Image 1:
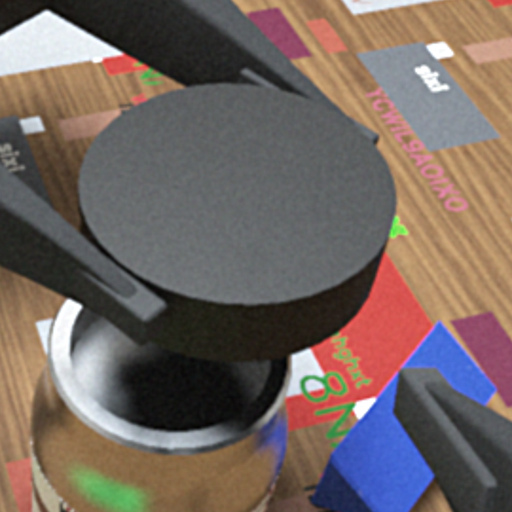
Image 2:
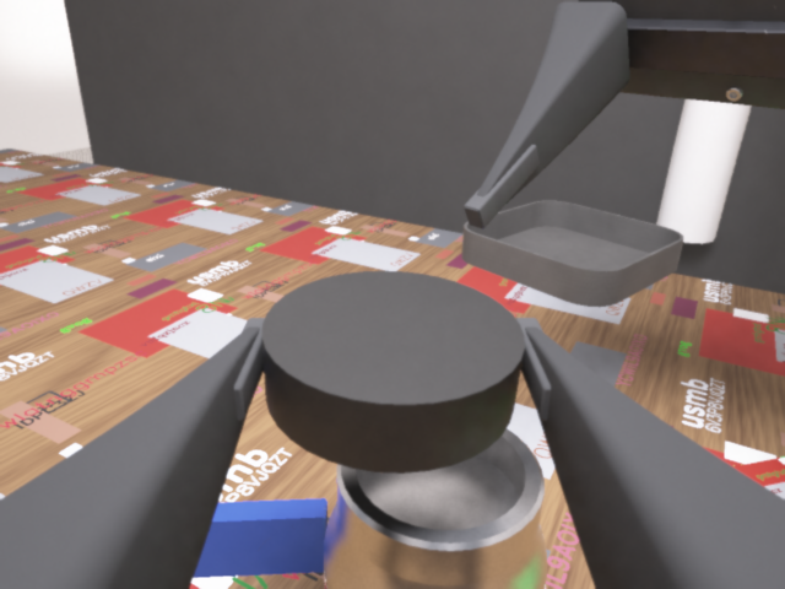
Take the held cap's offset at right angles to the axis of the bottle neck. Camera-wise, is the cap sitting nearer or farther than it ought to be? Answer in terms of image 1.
farther
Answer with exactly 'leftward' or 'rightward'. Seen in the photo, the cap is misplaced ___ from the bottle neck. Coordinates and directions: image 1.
rightward
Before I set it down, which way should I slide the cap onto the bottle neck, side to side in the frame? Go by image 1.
Left
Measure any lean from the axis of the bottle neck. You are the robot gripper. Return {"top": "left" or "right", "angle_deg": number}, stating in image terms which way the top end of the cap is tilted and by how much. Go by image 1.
{"top": "left", "angle_deg": 2.6}
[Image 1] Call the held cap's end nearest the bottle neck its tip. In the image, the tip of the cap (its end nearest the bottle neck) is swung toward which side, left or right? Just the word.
right
